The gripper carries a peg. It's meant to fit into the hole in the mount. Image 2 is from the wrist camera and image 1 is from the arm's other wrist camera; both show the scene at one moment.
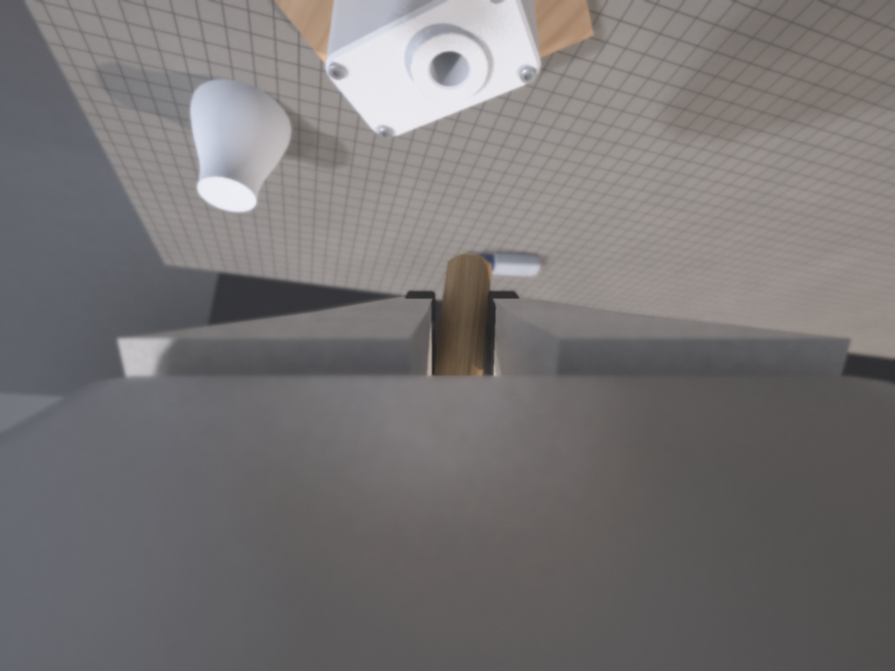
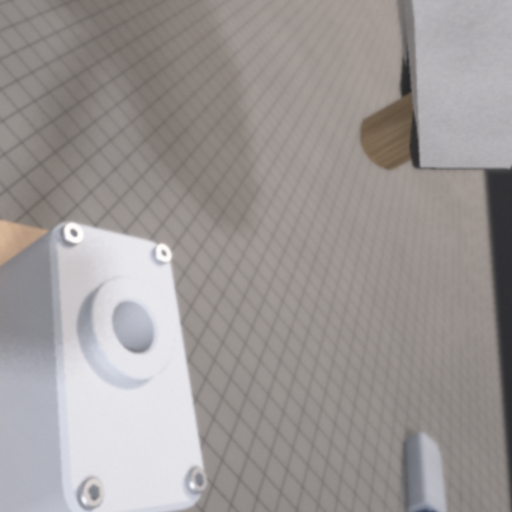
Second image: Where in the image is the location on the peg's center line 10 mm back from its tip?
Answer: (407, 128)
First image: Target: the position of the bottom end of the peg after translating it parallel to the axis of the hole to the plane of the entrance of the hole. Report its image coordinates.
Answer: (466, 58)
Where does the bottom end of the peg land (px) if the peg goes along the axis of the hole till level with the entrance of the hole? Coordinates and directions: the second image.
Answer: (126, 298)
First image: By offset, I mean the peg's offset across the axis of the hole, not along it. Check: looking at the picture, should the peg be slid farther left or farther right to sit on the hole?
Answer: Farther left
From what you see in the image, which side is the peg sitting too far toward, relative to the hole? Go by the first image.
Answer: The right
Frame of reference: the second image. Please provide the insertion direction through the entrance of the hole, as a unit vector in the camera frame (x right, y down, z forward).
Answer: [-0.77, 0.51, 0.37]
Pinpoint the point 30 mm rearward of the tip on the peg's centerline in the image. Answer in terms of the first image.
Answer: (459, 357)
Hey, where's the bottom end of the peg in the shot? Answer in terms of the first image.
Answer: (470, 261)
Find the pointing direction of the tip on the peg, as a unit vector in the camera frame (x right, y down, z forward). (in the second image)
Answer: [-0.76, 0.46, 0.47]
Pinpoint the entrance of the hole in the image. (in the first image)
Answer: (449, 71)
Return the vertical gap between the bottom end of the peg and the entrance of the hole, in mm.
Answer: 83 mm
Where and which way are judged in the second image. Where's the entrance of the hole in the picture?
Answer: (135, 325)
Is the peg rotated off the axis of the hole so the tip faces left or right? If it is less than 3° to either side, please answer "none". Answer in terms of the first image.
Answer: right
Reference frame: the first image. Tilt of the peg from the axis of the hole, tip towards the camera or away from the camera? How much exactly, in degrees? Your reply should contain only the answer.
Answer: away, 1°
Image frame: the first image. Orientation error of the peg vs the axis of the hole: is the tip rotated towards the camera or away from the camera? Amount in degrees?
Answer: away, 1°
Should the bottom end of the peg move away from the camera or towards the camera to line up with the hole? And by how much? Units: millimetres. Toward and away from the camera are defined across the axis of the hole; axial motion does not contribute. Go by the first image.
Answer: away, 5 mm
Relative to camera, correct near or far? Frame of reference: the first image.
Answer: Far
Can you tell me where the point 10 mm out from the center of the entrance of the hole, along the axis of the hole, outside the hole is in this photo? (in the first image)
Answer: (449, 91)
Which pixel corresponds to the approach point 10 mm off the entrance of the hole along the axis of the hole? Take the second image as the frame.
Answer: (161, 310)
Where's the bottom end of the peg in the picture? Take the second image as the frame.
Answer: (371, 147)
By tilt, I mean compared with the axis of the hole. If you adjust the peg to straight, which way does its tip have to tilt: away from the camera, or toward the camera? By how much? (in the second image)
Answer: Toward the camera, 6 degrees
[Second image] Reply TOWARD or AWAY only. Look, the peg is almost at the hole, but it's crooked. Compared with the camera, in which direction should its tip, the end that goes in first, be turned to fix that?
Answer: TOWARD
